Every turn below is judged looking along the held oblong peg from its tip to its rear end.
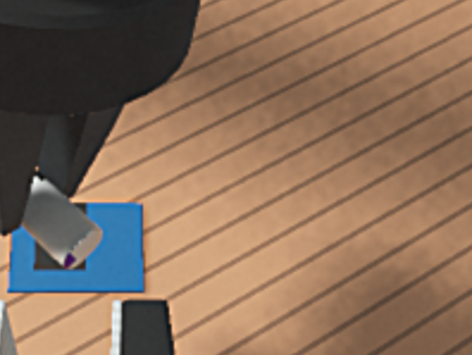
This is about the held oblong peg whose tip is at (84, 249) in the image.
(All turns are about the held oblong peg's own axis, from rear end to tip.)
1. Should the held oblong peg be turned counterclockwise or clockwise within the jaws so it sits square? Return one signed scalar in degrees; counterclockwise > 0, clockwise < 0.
-27

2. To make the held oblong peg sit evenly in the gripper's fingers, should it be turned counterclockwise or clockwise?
Clockwise

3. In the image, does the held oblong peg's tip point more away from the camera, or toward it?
Toward
